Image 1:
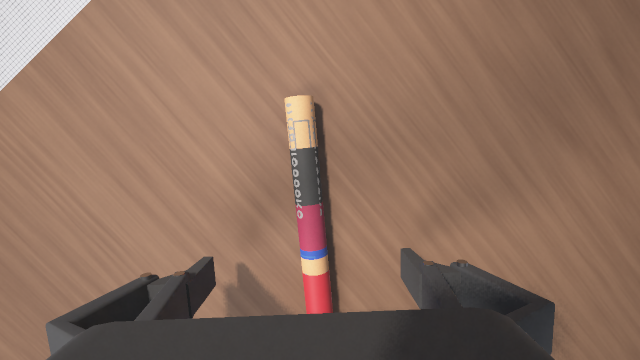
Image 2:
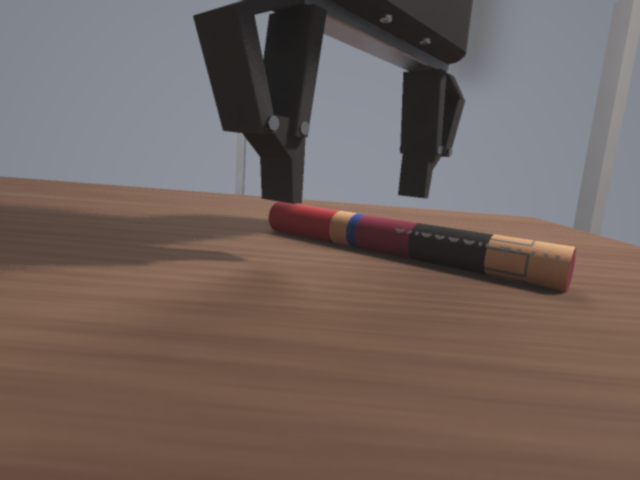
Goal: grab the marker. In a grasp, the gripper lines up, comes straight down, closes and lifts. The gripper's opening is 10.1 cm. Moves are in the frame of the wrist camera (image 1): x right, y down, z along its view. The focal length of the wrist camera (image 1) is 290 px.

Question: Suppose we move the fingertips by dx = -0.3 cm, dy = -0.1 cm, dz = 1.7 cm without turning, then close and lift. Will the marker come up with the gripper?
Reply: Yes.

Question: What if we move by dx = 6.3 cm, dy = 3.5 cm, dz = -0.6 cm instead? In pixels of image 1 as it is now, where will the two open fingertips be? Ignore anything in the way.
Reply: [331, 341] and [525, 333]

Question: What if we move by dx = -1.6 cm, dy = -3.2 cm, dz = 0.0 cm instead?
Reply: [185, 211] and [371, 203]

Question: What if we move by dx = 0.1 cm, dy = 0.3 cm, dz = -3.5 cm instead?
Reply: [187, 303] and [427, 294]

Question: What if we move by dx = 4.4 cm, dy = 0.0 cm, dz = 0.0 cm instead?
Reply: [296, 271] and [482, 263]

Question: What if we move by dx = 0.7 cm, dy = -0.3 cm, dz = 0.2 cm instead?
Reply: [229, 264] and [412, 256]

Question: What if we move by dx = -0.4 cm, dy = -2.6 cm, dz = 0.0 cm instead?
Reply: [208, 223] and [394, 215]
